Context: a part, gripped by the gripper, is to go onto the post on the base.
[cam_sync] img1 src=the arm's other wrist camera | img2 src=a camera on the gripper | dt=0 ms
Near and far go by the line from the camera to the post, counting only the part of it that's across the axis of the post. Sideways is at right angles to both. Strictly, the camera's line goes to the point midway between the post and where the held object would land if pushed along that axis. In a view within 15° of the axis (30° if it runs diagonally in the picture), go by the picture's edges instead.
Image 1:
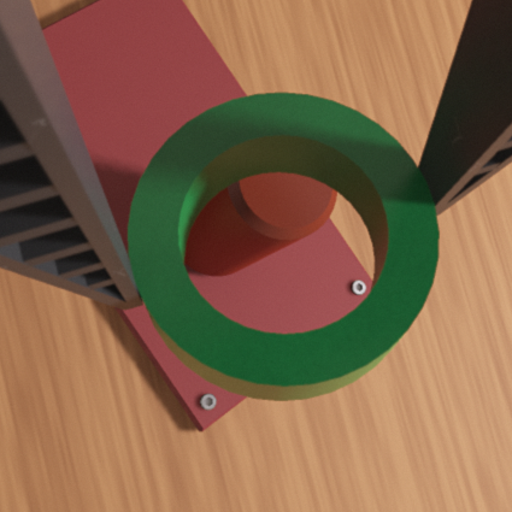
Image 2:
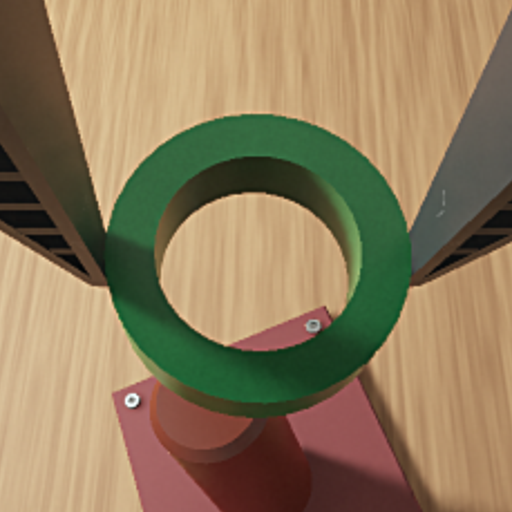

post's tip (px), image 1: [286, 179]
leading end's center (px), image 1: [279, 259]
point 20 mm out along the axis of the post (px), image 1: [323, 152]
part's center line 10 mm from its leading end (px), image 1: [281, 242]
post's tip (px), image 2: [207, 397]
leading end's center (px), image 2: [253, 278]
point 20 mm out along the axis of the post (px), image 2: [178, 354]
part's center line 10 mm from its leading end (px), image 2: [256, 261]
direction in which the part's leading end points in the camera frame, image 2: [0.00, 0.33, 0.94]
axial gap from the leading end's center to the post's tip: 14.7 mm
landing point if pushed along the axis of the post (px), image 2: [268, 315]
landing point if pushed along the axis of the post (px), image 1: [254, 271]

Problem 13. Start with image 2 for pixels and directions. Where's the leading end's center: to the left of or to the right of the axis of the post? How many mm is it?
18.3 mm right

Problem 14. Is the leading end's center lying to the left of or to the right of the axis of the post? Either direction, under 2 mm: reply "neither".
right

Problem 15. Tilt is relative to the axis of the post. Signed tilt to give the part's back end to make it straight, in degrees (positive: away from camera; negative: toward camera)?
+17.5°

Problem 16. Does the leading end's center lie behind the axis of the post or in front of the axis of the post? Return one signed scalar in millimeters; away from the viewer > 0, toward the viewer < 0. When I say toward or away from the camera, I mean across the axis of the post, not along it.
9.9

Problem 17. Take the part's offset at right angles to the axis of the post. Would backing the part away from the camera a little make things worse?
Yes
